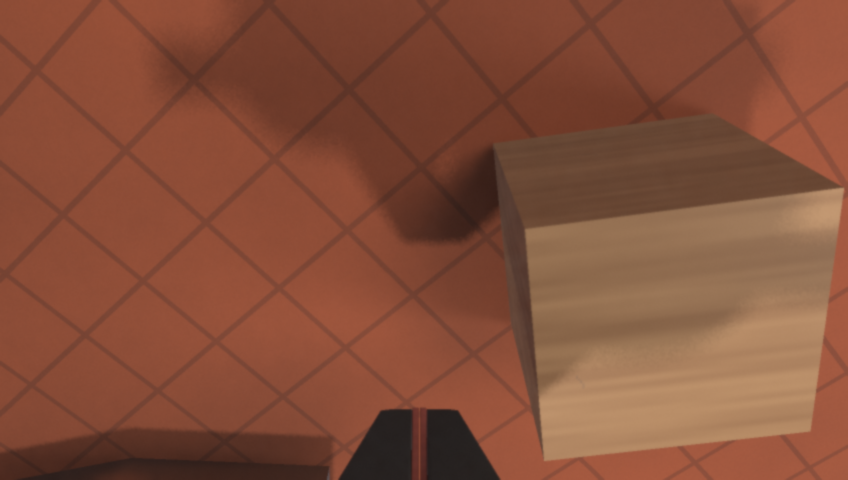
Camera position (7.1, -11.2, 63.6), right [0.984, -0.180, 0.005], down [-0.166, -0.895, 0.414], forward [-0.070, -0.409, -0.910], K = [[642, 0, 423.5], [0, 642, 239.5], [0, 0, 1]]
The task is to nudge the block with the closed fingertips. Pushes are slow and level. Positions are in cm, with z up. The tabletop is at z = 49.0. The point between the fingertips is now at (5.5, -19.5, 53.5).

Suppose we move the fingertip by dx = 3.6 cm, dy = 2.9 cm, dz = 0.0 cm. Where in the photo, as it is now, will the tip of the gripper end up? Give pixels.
(589, 258)

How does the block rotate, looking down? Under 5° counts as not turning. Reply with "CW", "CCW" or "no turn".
CW
